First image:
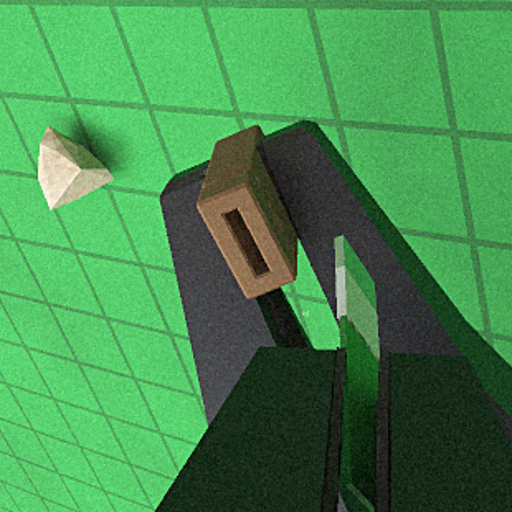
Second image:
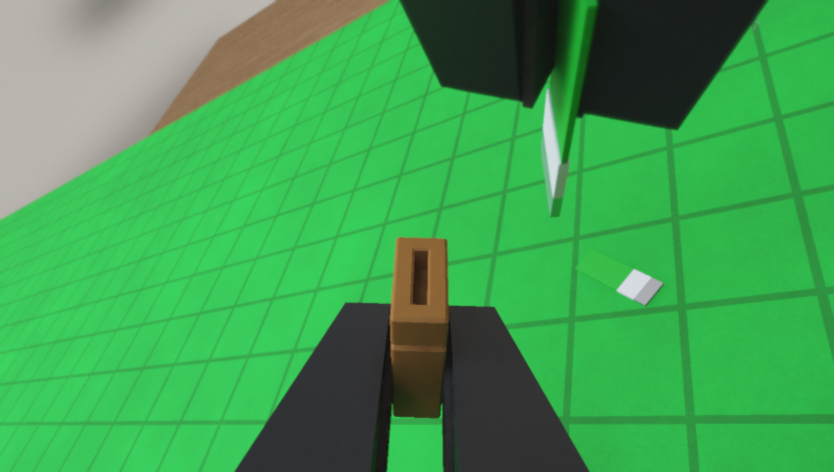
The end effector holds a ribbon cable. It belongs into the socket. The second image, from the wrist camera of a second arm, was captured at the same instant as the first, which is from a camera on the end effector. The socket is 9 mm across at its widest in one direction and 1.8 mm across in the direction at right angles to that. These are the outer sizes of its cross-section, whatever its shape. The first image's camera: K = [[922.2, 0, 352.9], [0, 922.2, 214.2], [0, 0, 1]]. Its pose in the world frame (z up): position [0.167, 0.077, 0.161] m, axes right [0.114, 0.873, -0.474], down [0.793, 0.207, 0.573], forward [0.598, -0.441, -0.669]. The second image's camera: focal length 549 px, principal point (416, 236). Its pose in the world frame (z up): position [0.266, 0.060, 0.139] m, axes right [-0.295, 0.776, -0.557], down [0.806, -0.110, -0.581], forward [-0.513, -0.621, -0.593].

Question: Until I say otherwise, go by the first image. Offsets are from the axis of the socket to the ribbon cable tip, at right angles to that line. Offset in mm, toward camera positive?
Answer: 5.7 mm
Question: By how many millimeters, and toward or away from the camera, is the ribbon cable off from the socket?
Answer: 5.7 mm toward the camera.
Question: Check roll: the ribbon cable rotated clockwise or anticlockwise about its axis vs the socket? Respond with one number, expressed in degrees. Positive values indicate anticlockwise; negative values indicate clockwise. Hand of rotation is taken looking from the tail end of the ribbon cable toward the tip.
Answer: 1
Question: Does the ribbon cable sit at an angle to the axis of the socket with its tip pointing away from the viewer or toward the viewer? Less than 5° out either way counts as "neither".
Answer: Toward
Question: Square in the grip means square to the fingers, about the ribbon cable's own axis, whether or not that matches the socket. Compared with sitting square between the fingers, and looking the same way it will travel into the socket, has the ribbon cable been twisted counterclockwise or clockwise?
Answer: counterclockwise
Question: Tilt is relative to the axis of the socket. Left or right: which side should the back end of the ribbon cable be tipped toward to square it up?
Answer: Left
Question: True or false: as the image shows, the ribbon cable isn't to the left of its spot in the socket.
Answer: True
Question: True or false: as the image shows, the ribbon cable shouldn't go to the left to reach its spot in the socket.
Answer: False
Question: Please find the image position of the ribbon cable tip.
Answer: (355, 261)
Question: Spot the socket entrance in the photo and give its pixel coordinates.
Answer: (247, 243)
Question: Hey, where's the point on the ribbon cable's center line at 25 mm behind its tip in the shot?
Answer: (367, 484)
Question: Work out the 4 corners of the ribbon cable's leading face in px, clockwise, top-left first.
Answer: (334, 238), (343, 235), (374, 282), (366, 285)
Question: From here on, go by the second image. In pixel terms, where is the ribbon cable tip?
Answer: (549, 182)
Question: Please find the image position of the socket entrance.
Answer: (420, 274)
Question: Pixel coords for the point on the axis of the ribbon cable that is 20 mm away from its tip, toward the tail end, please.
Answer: (569, 41)
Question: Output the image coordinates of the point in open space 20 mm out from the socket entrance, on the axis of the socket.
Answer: (424, 139)
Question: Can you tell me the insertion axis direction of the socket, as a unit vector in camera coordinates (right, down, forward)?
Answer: [-0.01, 0.72, 0.69]
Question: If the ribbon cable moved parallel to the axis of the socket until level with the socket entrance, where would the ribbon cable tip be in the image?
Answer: (527, 279)
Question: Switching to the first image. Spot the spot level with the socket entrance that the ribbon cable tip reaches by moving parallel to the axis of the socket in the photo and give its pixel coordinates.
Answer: (349, 204)
